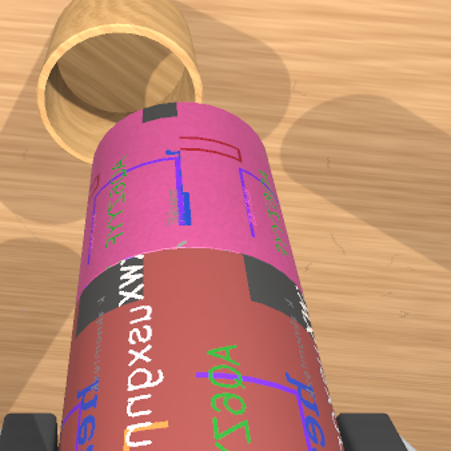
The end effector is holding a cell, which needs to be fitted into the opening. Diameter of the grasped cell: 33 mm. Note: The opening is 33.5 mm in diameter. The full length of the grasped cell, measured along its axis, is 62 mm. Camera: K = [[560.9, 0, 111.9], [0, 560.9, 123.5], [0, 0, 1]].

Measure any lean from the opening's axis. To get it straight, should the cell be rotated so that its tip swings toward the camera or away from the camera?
Away from the camera
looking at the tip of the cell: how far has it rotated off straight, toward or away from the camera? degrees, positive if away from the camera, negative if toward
-5.1°
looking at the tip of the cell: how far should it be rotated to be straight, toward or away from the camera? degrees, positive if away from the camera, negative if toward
+5.1°
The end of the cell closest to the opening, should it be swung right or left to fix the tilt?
It should be swung left.
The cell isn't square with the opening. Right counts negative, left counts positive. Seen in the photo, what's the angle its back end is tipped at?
1.5°
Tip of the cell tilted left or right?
Right
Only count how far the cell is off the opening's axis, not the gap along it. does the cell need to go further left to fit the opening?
yes
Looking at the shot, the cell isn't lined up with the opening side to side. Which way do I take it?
Left
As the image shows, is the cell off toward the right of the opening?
Yes
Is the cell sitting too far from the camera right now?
Yes
